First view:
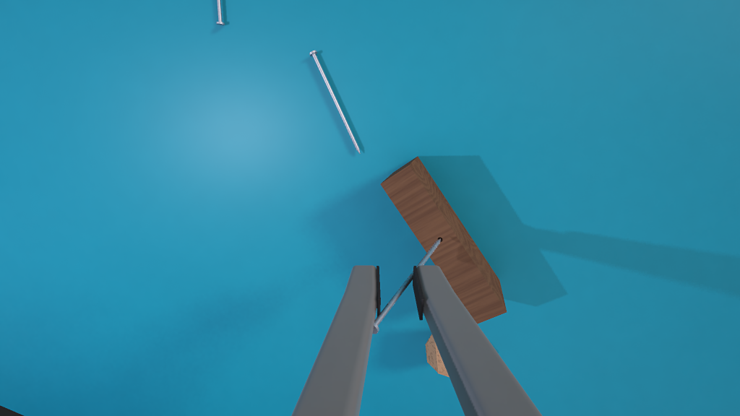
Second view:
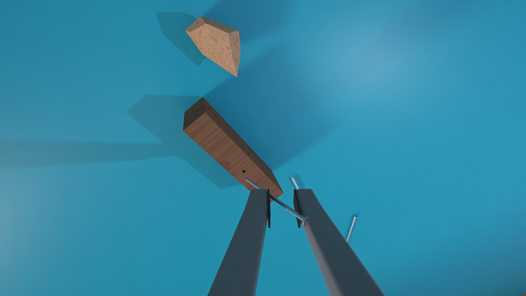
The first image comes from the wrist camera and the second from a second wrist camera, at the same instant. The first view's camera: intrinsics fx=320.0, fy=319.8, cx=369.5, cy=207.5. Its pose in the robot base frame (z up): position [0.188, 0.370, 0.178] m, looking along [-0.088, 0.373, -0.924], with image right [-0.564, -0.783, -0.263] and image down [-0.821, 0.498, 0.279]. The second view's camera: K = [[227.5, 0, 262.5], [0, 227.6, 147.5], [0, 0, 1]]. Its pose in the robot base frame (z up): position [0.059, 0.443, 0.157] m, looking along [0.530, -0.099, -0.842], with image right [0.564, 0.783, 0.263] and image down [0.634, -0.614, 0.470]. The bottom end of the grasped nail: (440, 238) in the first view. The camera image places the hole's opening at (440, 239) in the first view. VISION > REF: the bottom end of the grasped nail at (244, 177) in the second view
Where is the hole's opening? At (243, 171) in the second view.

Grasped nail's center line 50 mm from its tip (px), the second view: (293, 211)
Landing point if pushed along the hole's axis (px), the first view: (441, 235)
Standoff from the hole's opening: 4.0 mm

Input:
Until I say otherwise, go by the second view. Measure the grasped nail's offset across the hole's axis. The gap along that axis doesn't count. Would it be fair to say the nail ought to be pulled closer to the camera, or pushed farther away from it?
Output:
pulled
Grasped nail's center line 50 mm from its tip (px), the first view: (387, 309)
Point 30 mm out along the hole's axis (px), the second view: (254, 201)
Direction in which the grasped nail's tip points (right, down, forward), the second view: [-0.54, -0.23, 0.81]
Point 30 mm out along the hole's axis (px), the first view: (435, 268)

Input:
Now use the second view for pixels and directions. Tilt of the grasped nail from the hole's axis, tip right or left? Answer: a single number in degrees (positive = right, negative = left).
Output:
-20

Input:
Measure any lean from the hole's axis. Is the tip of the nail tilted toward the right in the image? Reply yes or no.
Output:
no
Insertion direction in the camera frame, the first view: [0.26, -0.28, 0.92]
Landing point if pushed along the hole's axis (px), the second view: (243, 174)

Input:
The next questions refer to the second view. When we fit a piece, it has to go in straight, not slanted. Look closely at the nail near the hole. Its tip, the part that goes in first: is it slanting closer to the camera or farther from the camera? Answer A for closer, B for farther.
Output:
B
